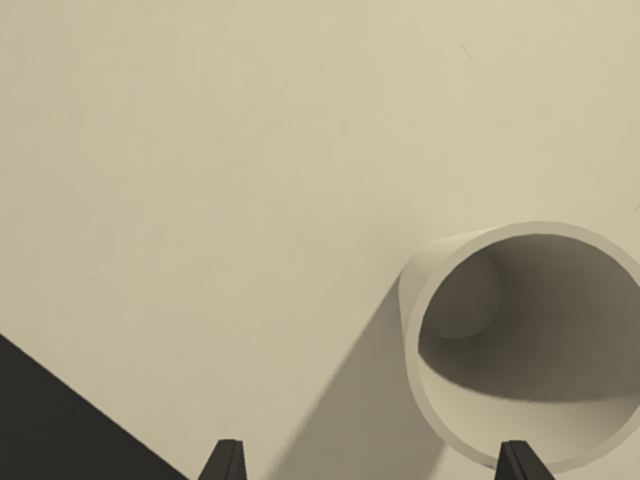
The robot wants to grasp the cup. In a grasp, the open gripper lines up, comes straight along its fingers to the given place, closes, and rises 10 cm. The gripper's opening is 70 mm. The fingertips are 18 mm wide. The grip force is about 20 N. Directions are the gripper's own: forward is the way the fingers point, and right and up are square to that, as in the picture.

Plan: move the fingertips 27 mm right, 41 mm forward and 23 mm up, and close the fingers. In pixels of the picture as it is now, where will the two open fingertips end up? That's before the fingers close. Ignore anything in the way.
[337, 312] and [544, 311]

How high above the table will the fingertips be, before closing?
65 mm

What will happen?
It's held firmly, and lifts cleanly.

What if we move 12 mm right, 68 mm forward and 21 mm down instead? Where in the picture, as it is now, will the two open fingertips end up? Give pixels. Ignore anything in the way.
[303, 362] and [465, 362]

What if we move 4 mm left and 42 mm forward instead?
[253, 362] and [445, 362]
